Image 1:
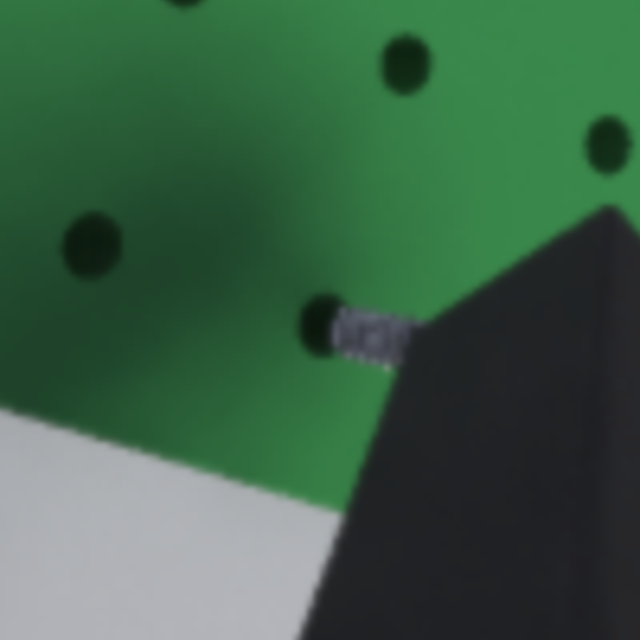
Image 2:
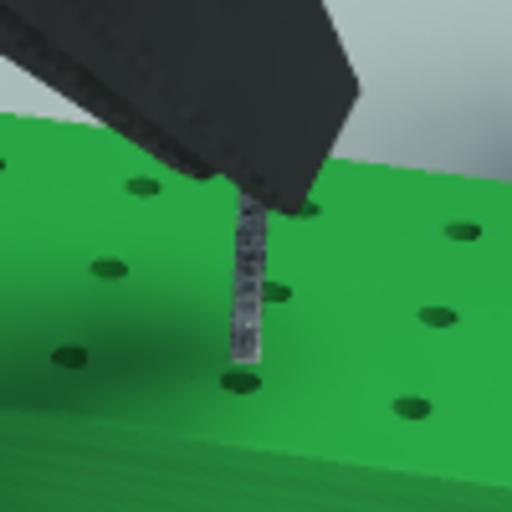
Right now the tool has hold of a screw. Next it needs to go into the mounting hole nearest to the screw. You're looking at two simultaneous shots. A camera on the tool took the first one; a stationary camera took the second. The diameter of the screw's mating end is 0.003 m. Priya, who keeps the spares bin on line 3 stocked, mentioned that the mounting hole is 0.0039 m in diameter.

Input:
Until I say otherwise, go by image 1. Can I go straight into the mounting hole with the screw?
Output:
Yes. It's lined up and straight, so guide it straight in.
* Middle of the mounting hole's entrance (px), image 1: (325, 325)
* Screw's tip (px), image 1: (351, 332)
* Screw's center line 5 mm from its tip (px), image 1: (392, 341)
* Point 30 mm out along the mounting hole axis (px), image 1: (598, 379)
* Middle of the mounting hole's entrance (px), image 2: (240, 382)
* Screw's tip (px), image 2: (244, 357)
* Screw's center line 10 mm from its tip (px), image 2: (249, 267)
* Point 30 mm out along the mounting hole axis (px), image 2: (256, 106)
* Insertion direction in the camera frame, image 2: [-0.02, 0.85, 0.53]
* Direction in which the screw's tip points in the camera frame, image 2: [-0.02, 0.85, 0.53]
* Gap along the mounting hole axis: 2.9 mm
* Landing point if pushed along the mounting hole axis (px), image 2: (242, 383)
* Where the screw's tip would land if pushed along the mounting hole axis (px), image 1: (328, 328)
